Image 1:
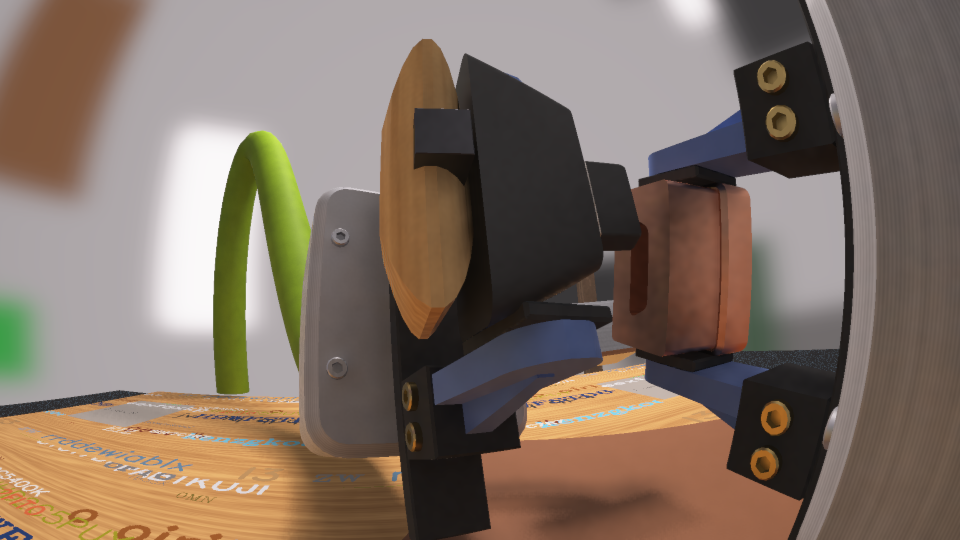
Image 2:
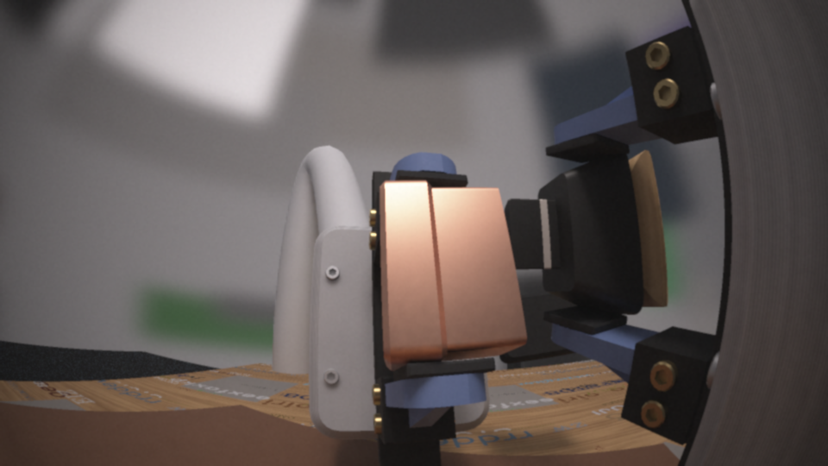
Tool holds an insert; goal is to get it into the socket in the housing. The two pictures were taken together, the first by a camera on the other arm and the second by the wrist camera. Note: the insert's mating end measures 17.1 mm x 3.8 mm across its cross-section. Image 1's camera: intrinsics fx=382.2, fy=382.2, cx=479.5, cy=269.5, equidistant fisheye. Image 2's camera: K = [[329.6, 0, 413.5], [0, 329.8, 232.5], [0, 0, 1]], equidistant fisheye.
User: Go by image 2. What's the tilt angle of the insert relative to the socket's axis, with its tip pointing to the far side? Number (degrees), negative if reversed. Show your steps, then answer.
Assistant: Tip at (507, 234)
30 mm back along its center line: (608, 235)
If it were straight, that would be at (606, 231)
The difference has a component of 1.1 px to the near side
At about 2.15 px/mm, that's 1.1 / 2.15 = 0.5 mm
Its back end leans asin(0.5 / 30) = 1° that way, so its tip points to the far side
=> 1
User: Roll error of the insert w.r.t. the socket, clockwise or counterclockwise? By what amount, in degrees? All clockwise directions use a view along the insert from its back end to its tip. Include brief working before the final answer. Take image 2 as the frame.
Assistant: Across its tip, its midline runs from (506, 203) to (509, 267)
Matched to the socket, that would run from (503, 206) to (512, 264)
So it's rolled about 17° counterclockwise
=> 17° counterclockwise
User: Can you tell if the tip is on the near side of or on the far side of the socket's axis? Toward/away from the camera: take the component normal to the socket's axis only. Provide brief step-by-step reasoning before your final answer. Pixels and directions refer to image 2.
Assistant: Image 2: tip at (507, 234), socket at (498, 274)
Image 1: tip at (628, 202), socket at (639, 267)
Let g be the gap along the axis, d the offset away from image 2's camera, and s the offset downward in image 2
s ≈ -8.8 mm
In image 2 it looks 2.8 mm out along the axis: 0.95 g - 0.32 d - 0.02 s = 2.8
In image 1 it looks -11.6 mm across the axis (down is positive): -0.4 d + 0.92 s = -11.6
Solving: g = 5.7 mm, d = 8.8 mm
=> Far side
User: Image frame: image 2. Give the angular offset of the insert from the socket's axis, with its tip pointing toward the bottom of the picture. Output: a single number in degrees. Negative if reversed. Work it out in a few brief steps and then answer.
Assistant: Tip at (507, 234)
30 mm back along its center line: (608, 235)
If it were straight, that would be at (606, 231)
The difference has a component of 4.5 px toward the bottom of the picture
At about 3.69 px/mm, that's 4.5 / 3.69 = 1.2 mm
Its back end leans asin(1.2 / 30) = 2° that way, so its tip points toward the top of the picture
=> -2
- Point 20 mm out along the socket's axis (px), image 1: (546, 266)
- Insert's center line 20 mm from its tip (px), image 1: (525, 198)
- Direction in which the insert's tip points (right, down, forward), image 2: [-1.00, -0.01, -0.06]
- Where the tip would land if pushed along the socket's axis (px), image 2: (485, 235)
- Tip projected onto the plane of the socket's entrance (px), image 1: (652, 205)
